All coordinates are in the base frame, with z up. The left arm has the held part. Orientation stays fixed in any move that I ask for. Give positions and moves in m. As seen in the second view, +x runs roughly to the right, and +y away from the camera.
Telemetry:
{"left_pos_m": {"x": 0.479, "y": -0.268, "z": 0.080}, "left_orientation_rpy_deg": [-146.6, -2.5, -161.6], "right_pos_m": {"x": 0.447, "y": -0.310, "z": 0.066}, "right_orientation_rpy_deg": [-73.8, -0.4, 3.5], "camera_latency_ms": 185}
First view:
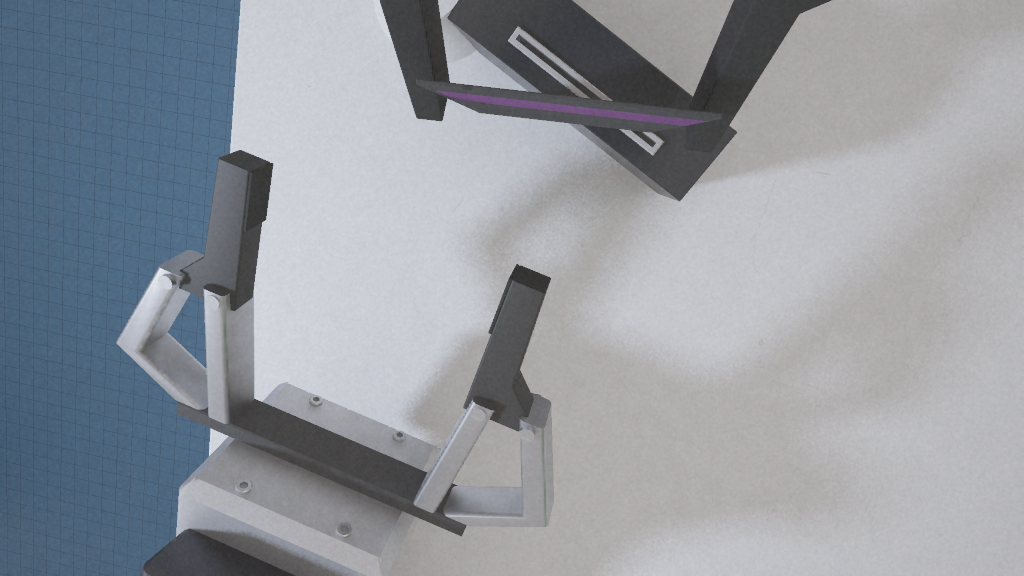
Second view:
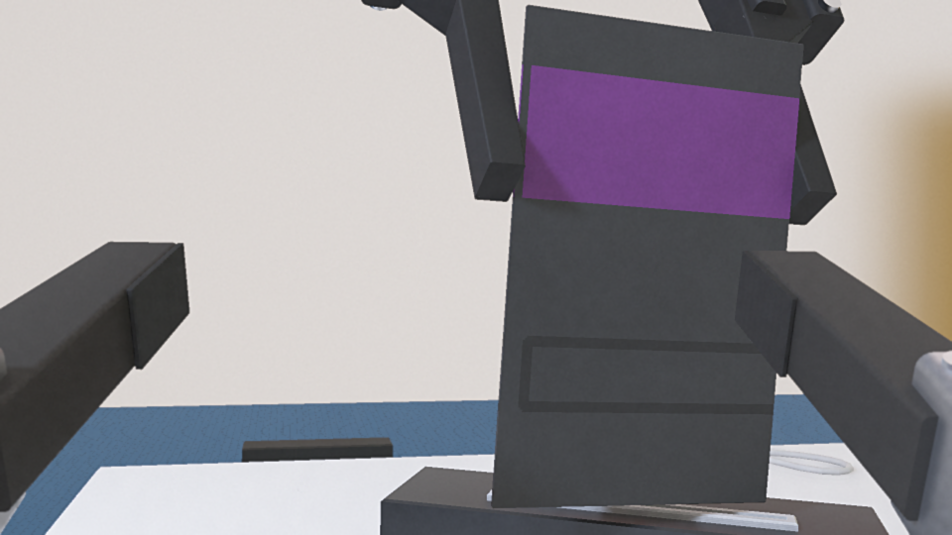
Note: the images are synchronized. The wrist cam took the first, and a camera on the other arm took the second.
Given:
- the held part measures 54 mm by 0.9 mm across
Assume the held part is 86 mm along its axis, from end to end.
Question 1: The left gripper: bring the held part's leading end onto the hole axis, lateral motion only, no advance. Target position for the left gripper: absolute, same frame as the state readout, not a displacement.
{"x": 0.481, "y": -0.257, "z": 0.080}

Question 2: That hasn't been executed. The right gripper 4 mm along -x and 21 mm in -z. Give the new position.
{"x": 0.443, "y": -0.310, "z": 0.045}
